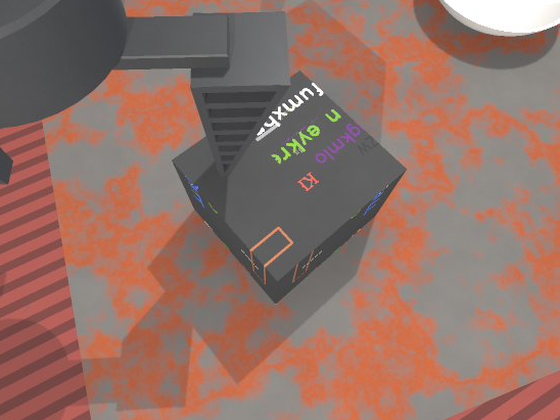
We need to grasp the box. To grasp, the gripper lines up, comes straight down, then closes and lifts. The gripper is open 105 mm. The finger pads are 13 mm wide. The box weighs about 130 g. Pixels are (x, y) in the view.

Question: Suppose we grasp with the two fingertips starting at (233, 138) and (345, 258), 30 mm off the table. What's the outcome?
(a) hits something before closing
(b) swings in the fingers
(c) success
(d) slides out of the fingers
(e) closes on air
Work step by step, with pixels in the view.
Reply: Way in: clear.
The fingers overlap it by 41 mm from their tips.
Width at the pads: 83 mm
Once gripped, the pads press on it head-on.
Weight: about 130 g
Center of mass: (287, 191), 0 mm horizontally from the middle of where it's gripped
The pads can hold that.
Answer: c
